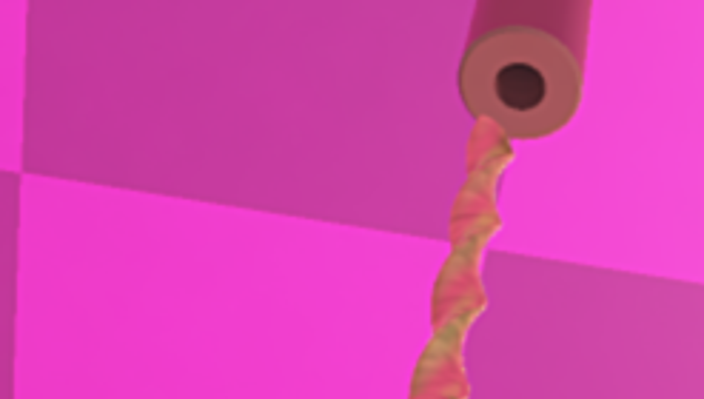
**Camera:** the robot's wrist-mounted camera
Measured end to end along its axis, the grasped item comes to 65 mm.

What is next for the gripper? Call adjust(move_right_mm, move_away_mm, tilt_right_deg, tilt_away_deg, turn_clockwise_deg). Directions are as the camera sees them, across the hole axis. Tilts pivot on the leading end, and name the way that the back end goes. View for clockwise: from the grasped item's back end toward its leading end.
adjust(1.4, -1.0, 0, -2, 0)
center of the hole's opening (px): [520, 86]
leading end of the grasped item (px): [494, 134]
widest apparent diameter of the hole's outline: 53 px
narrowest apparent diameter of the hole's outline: 47 px
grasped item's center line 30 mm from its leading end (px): [446, 358]
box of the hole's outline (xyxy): [493, 62, 546, 110]
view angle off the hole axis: 27.3°
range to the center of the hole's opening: 13.5 cm
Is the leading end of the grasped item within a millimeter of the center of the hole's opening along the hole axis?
no
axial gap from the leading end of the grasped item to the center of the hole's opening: 7 mm
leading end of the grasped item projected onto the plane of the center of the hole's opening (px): [502, 93]
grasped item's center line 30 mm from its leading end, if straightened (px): [452, 348]
